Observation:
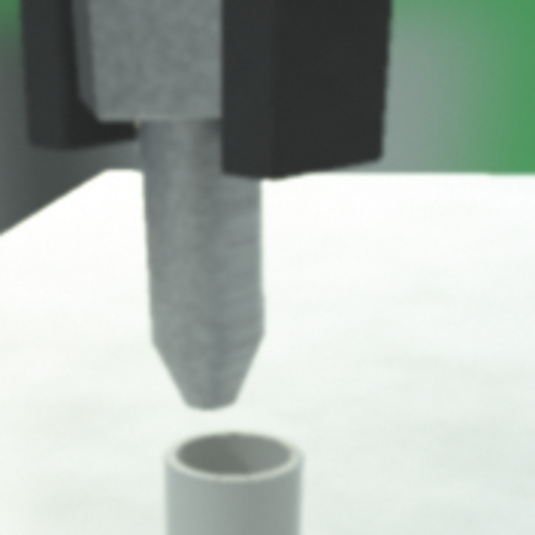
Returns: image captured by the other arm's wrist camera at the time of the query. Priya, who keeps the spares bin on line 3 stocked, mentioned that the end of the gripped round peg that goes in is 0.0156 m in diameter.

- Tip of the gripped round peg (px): (210, 400)
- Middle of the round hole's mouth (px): (233, 453)
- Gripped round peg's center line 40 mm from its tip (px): (198, 95)
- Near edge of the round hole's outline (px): (233, 476)
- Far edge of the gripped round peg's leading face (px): (210, 390)
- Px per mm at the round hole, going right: 7.0
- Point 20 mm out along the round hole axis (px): (234, 317)
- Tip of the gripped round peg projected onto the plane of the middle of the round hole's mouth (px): (210, 462)
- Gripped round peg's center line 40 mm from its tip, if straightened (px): (210, 93)
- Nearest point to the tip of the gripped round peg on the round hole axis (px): (234, 393)
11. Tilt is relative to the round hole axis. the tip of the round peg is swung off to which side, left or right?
right
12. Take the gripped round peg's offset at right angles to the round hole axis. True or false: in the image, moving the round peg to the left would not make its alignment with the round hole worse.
False
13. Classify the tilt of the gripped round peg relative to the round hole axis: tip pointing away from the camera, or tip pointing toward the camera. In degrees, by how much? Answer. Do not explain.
Away, 2°
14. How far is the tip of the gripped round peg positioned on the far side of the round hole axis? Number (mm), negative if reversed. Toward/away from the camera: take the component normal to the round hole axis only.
-3.2
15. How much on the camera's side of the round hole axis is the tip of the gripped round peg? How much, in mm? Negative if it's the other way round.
3.2
